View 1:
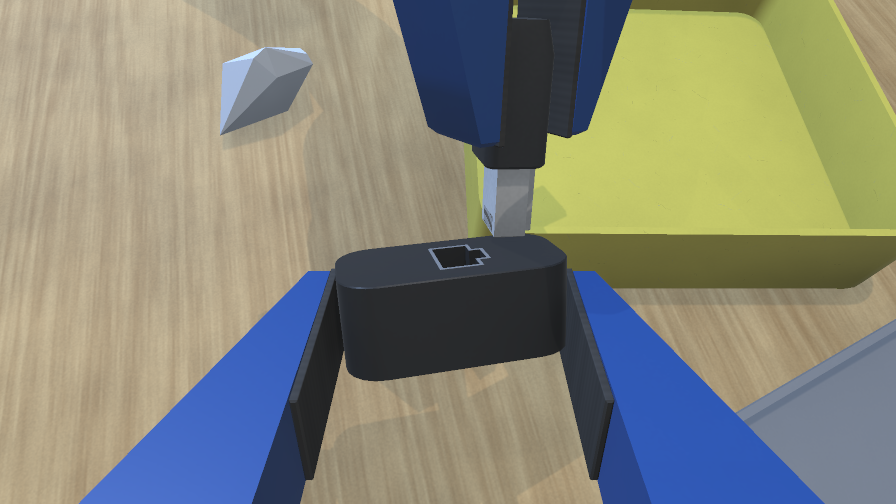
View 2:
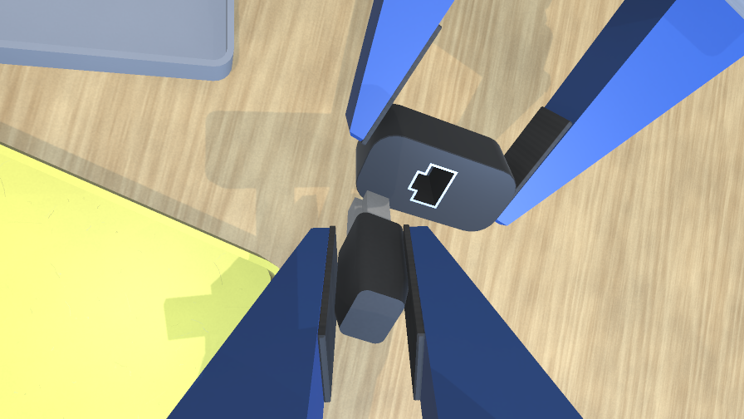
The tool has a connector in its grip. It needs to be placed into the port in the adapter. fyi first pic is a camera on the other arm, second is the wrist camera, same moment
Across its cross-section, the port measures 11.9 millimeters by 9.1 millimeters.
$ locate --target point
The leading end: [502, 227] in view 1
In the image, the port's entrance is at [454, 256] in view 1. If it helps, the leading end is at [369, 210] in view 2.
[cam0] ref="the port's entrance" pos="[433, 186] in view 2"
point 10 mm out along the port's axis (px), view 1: [451, 205]
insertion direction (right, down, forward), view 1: [0.05, 0.95, 0.31]
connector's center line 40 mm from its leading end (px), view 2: [371, 310]
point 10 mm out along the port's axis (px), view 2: [438, 209]
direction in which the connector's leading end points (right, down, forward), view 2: [-0.02, -0.52, 0.85]
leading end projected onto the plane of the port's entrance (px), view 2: [369, 208]
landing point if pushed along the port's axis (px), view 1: [502, 231]

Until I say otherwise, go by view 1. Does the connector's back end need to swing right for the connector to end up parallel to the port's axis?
no

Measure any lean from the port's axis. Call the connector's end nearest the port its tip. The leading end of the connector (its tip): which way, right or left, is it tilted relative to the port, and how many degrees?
Left, 5°

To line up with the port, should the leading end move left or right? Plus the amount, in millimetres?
left, 9.9 mm

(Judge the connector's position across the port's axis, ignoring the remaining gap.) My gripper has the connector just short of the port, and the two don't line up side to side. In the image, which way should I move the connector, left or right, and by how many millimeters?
Left, 9.9 mm

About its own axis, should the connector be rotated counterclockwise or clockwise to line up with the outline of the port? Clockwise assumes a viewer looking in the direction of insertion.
counterclockwise

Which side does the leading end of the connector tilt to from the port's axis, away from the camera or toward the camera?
away

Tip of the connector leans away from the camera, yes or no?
Yes

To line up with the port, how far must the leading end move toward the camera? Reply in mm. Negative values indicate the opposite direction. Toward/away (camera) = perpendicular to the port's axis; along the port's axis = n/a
16.1

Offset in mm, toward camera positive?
-16.1 mm
